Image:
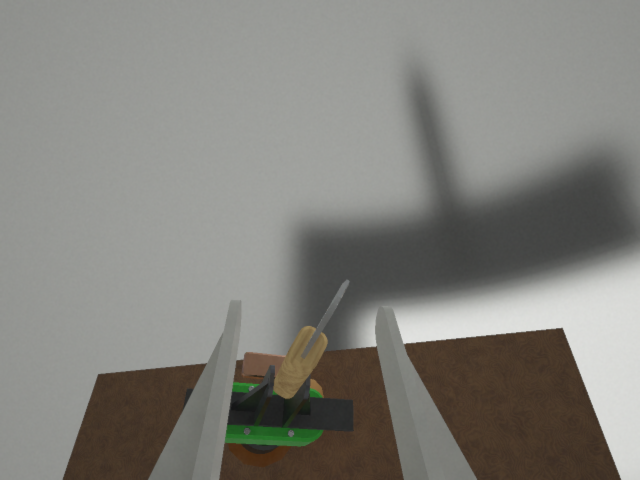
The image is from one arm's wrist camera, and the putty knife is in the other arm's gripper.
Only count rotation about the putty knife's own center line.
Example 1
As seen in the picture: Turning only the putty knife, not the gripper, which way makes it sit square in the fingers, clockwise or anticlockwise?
anticlockwise

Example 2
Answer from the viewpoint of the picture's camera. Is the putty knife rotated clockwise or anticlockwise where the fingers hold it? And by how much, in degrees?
clockwise, 26°

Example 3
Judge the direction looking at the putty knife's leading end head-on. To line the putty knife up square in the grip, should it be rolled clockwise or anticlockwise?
anticlockwise
